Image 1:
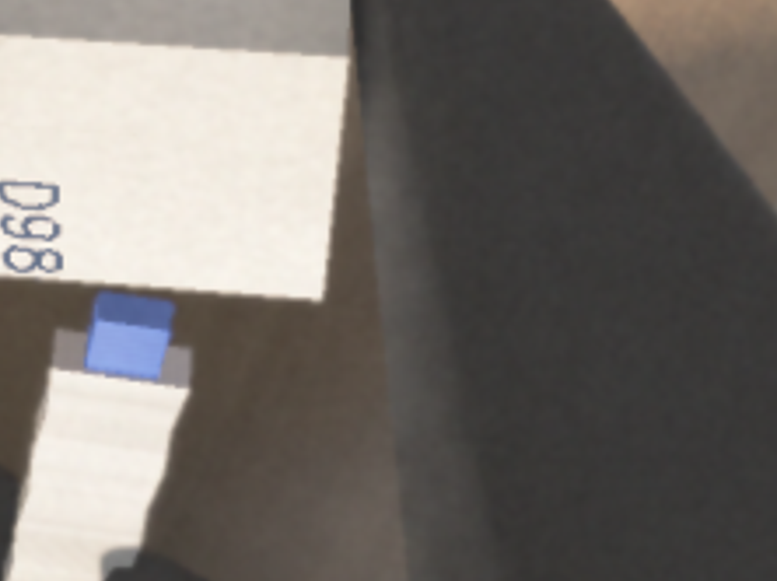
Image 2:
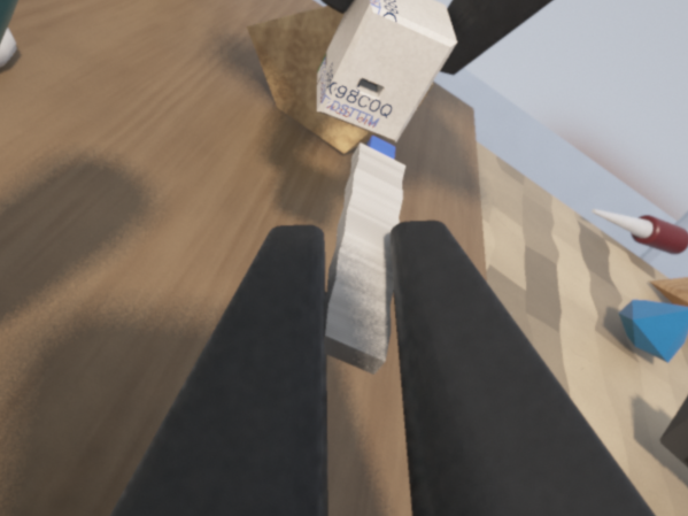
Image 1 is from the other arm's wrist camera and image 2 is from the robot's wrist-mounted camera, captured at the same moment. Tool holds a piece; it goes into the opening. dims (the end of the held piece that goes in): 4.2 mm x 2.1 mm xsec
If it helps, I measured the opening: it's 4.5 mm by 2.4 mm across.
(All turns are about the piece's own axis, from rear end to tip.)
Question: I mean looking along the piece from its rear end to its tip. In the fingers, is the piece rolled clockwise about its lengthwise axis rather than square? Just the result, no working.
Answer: Yes
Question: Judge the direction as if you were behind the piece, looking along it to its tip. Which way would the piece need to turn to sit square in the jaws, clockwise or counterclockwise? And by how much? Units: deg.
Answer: Counterclockwise, 28 degrees
